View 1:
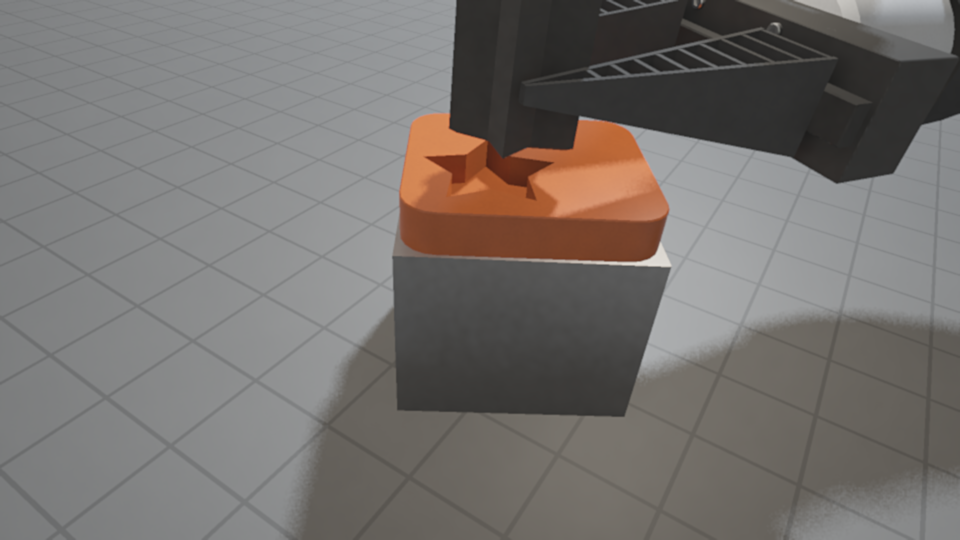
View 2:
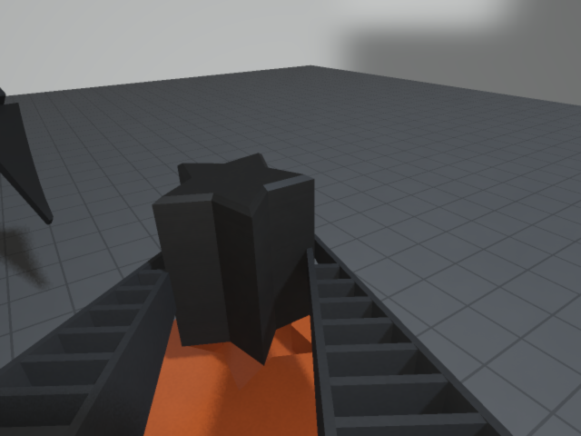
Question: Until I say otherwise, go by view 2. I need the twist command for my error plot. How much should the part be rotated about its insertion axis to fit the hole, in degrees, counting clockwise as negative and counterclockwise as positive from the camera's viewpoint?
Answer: -23°

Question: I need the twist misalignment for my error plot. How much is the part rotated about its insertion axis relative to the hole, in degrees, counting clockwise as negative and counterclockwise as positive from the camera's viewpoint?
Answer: 23°

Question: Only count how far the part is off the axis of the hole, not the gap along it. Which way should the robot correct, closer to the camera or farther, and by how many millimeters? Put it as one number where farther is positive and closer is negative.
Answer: +6 mm

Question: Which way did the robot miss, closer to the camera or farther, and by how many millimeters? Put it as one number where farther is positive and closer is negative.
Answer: -6 mm

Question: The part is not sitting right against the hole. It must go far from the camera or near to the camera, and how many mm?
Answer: Far from the camera, by 6 mm.

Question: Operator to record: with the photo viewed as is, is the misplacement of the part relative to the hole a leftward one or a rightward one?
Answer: Leftward

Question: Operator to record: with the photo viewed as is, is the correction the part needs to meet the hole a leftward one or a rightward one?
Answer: Rightward

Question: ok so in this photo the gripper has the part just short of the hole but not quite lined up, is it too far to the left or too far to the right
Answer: too far to the left
